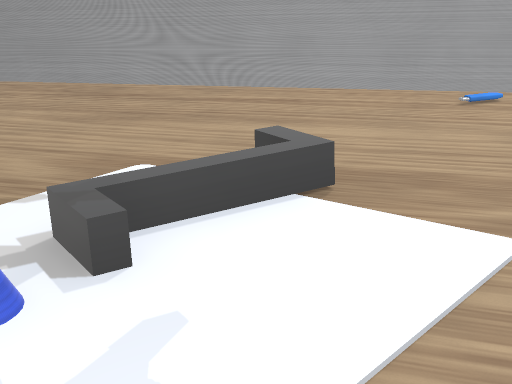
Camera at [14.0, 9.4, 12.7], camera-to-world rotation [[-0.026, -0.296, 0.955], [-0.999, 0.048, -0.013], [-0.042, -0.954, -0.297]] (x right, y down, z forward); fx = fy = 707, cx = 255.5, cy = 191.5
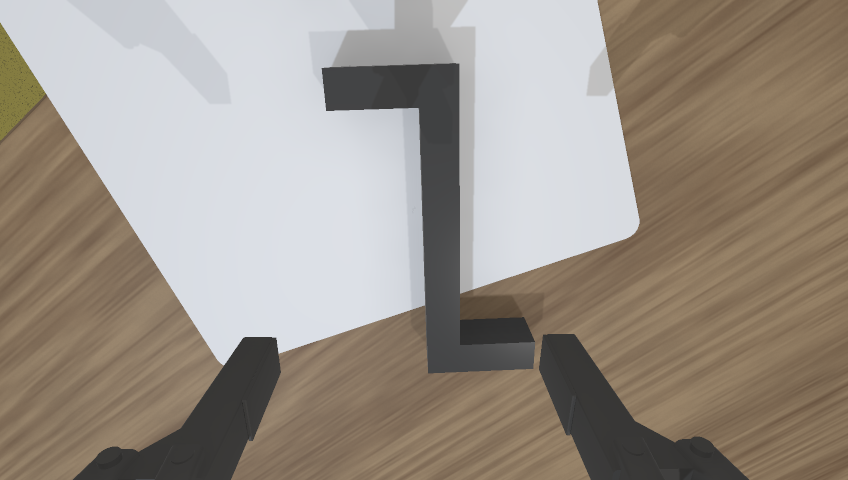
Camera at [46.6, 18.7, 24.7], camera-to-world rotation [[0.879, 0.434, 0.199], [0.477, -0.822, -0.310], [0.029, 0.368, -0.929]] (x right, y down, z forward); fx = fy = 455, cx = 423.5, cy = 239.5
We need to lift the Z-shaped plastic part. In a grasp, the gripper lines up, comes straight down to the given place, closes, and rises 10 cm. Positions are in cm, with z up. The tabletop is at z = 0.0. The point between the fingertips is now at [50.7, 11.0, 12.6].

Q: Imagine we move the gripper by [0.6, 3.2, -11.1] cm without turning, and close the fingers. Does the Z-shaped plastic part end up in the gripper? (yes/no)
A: yes

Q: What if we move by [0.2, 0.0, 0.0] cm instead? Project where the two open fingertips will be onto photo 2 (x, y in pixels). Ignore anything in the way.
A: [286, 357] and [546, 354]

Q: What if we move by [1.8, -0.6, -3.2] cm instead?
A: [337, 334] and [546, 332]

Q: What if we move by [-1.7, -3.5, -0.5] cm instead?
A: [197, 403] and [440, 399]

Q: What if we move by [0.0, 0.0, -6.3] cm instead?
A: [316, 269] and [503, 268]
